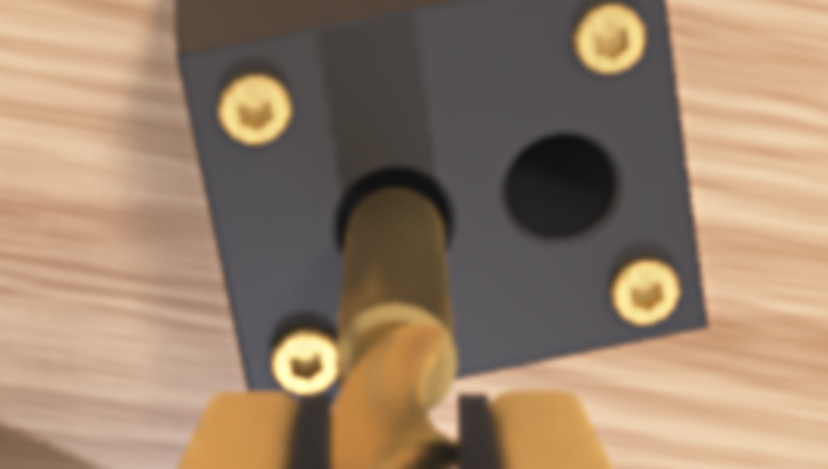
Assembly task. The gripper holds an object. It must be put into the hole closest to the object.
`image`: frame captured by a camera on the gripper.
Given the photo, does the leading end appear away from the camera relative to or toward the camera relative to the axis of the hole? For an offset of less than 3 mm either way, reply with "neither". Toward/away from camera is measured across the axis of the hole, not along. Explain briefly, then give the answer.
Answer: Leading end at (395, 232), hole at (394, 223)
Gap along the axis ≈ 0.7 mm
Pushed straight in, it lands at (394, 229)
Its miss has a component of 5.7 px away from the camera
Scale that way ≈ 10.78 px/mm
Offset = 5.7 / 10.78 = 0.5 mm
Final answer: neither
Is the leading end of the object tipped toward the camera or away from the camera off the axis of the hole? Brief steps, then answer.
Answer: If it were straight, the object would be seen about 24° from end-on
It's seen about 15° from end-on
Its back end leans 24 - 15 = 9° toward the camera, so its leading end points away from the camera
Final answer: Away
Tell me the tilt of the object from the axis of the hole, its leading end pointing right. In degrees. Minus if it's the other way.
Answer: 4
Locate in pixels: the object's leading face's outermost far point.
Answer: (406, 268)
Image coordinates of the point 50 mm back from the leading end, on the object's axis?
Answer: (395, 454)
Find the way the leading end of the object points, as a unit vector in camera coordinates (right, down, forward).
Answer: [0.02, -0.15, 0.99]
